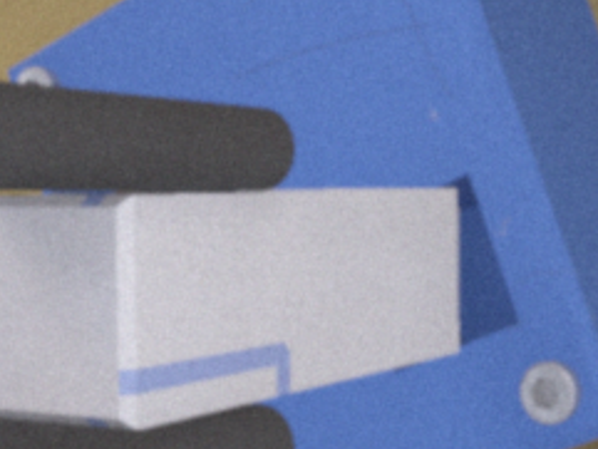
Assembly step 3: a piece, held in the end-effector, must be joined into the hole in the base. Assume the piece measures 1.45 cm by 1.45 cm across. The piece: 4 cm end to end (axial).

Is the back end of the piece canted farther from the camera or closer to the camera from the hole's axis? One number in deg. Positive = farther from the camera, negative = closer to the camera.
0
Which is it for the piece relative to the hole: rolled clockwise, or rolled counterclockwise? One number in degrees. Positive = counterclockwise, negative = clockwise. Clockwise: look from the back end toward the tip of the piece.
-22
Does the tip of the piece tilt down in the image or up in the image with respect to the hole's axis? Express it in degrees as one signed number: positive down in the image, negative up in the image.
-1
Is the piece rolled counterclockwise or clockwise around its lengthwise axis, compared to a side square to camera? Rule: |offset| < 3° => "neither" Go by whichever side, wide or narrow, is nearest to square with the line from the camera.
clockwise
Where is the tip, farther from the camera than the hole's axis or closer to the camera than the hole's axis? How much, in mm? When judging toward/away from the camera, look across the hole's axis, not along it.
closer, 2 mm
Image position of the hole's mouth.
[430, 274]
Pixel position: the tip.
[392, 268]
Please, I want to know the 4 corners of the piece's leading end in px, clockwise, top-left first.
[332, 196], [454, 196], [455, 342], [334, 336]
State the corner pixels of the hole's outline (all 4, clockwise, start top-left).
[346, 230], [468, 173], [519, 322], [393, 373]
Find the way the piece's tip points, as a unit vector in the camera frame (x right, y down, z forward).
[0.41, -0.02, 0.91]
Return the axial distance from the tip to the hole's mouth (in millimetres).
9 mm
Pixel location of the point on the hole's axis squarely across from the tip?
[375, 279]
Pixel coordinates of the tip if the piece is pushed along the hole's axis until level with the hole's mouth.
[446, 264]
